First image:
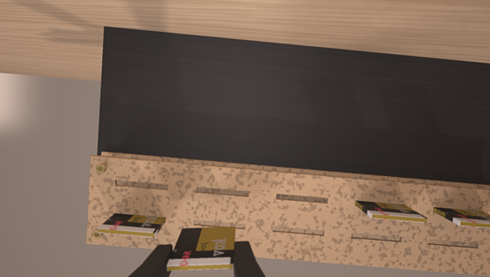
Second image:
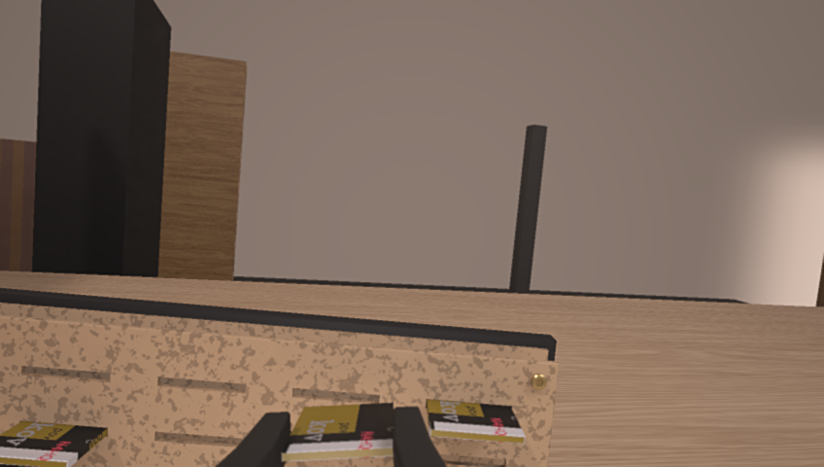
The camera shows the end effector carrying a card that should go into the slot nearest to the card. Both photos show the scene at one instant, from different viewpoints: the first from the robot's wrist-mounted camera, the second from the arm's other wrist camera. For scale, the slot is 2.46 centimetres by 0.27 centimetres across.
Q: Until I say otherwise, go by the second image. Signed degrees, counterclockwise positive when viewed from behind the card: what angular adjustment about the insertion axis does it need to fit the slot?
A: -7.3
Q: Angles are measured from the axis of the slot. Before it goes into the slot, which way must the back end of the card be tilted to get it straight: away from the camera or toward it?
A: The back end must be tilted 4.6° away from the camera.
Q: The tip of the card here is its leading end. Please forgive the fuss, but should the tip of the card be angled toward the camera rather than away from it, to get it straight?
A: Yes
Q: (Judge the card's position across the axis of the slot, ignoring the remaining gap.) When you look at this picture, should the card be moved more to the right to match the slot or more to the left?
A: left
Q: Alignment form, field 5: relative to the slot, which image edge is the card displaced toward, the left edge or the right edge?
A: Right edge
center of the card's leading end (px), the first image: (209, 229)
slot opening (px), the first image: (219, 224)
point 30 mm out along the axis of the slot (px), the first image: (215, 250)
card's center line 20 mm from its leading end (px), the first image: (203, 251)
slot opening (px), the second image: (336, 396)
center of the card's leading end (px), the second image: (348, 408)
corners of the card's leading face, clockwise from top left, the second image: (304, 406), (393, 402), (393, 409), (304, 414)
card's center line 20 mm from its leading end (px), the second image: (342, 434)
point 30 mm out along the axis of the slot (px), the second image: (321, 443)
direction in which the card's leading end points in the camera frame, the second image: [-0.03, -0.01, 1.00]
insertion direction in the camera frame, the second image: [-0.02, -0.09, 1.00]
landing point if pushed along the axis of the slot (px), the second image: (351, 397)
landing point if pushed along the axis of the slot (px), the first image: (210, 223)
